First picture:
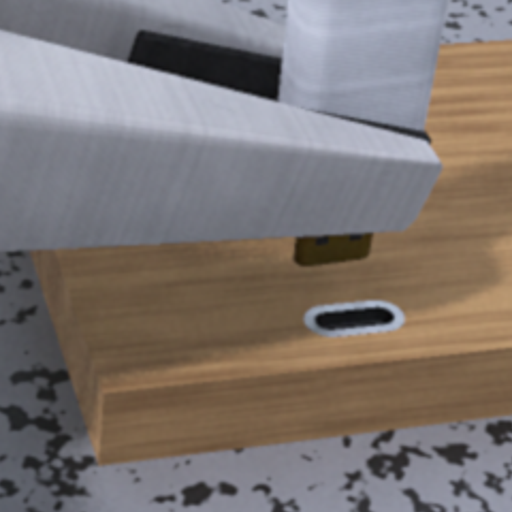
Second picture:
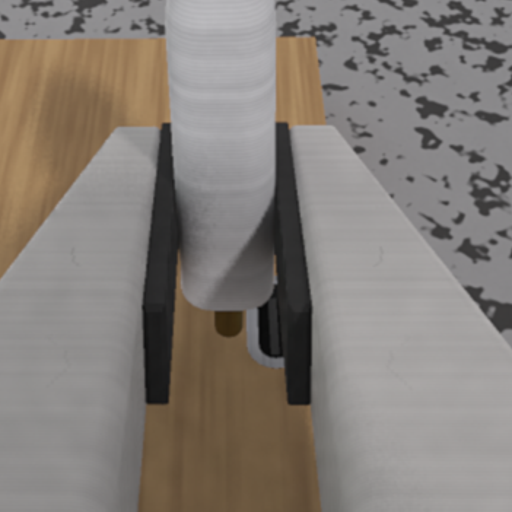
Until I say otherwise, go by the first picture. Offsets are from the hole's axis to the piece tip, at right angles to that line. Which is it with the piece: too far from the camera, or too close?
Too far from the camera, 2.9 mm.

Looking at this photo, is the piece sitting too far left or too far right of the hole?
It's sitting too far left.

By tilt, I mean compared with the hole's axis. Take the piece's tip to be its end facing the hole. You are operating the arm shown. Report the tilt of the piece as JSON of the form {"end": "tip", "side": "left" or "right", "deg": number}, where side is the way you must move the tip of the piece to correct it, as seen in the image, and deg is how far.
{"end": "tip", "side": "left", "deg": 3}

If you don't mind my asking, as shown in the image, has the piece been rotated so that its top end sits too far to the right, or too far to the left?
Its top end sits 3° too far to the left.

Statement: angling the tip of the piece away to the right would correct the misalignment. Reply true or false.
false
